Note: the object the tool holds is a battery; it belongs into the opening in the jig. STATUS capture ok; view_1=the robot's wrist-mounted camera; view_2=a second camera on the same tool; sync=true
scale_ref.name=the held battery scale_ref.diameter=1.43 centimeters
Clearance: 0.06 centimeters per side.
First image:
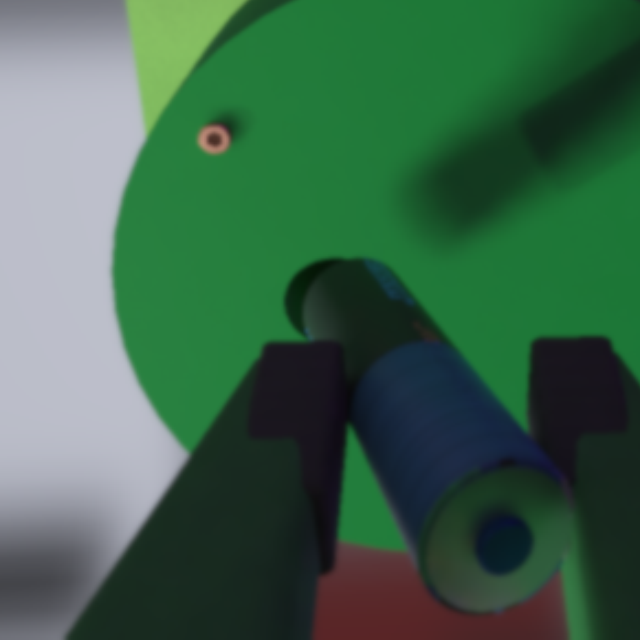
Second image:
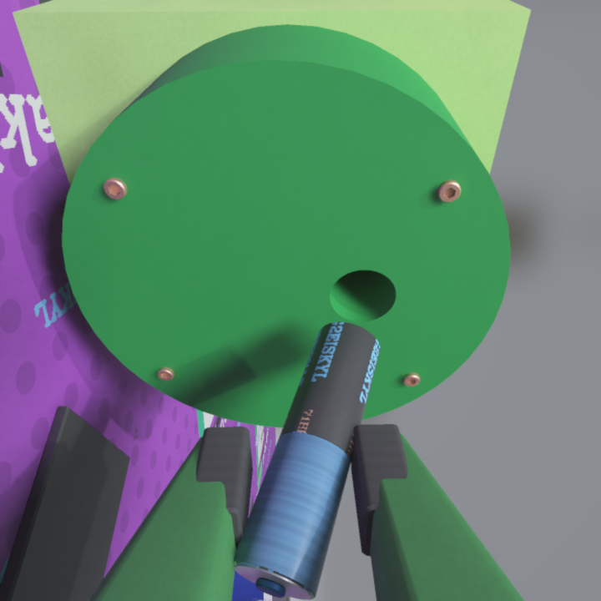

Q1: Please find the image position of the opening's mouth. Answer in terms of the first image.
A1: (336, 302)
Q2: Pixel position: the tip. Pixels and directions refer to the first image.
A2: (354, 306)
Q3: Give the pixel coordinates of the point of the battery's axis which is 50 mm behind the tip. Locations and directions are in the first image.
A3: (501, 540)
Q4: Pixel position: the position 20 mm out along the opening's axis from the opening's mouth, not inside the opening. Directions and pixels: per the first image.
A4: (328, 390)
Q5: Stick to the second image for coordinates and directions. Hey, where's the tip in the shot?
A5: (349, 342)
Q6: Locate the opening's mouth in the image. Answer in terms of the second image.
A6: (362, 296)
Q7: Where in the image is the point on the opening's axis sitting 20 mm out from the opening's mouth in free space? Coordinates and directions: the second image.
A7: (369, 358)
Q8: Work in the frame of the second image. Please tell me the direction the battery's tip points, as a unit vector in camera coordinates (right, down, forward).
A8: [0.31, -0.71, 0.63]
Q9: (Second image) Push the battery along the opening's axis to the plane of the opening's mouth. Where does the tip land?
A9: (347, 314)
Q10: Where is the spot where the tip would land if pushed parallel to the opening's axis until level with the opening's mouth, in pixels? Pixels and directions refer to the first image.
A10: (356, 270)
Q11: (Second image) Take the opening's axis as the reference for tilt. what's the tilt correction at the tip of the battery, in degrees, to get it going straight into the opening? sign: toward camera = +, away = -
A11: -7°
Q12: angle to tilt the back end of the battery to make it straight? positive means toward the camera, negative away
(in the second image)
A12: +7°
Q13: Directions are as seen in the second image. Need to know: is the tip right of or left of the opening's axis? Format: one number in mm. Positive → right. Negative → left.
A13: -3.9
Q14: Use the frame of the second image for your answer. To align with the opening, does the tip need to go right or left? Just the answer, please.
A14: Right
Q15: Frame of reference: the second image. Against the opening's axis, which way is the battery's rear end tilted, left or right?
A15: Left
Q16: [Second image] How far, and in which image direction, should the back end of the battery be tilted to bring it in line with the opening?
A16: 17° to the right
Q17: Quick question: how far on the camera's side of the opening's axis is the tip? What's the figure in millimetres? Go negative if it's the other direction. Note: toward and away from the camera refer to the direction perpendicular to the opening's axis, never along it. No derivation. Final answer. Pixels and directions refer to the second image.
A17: -5.0
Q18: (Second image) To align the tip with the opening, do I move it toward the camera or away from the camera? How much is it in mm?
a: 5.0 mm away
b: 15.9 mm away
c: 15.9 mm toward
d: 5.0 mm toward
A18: d
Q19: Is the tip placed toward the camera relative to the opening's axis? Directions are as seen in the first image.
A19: Yes
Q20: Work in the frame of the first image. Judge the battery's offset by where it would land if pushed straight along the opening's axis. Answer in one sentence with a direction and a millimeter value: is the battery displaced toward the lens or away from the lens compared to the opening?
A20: It is displaced 5.8 mm toward the lens.
